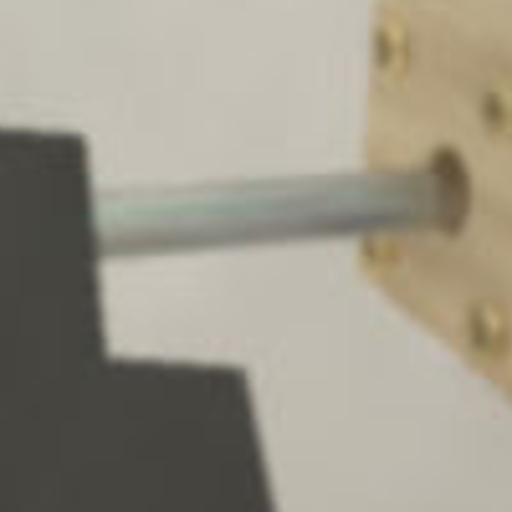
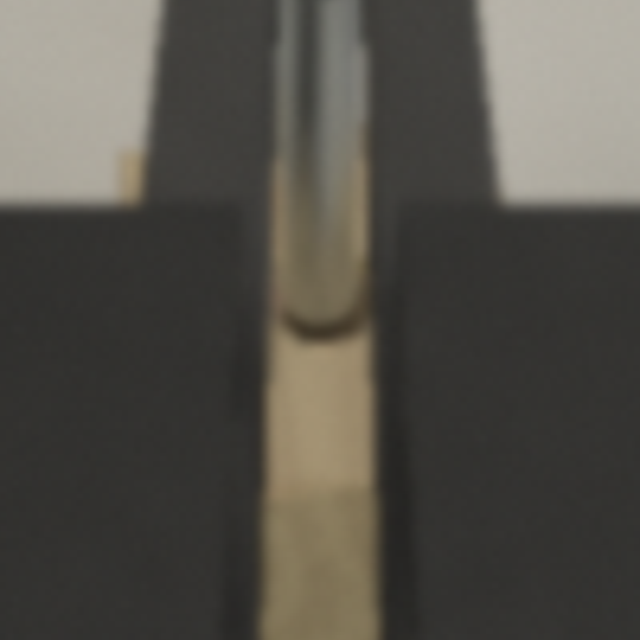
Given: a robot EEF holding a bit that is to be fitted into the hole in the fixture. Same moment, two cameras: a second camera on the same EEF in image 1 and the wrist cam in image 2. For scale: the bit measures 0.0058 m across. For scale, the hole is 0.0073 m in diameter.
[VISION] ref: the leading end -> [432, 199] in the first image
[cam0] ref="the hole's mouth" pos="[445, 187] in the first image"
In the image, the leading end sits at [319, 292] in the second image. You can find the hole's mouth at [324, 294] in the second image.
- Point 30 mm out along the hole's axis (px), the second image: [330, 37]
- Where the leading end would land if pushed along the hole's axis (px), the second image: [318, 307]
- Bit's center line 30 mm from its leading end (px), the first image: [121, 223]
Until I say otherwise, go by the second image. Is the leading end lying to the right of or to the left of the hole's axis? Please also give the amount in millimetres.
Left, 0.4 mm
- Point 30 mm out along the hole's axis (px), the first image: [142, 214]
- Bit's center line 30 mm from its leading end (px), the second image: [319, 19]
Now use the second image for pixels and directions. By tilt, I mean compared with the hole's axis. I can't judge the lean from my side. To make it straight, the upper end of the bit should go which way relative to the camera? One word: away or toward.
toward
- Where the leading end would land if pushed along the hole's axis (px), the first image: [450, 197]
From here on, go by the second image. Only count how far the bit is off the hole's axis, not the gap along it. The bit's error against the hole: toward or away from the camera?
Toward
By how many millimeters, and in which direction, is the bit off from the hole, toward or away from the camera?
1.1 mm toward the camera
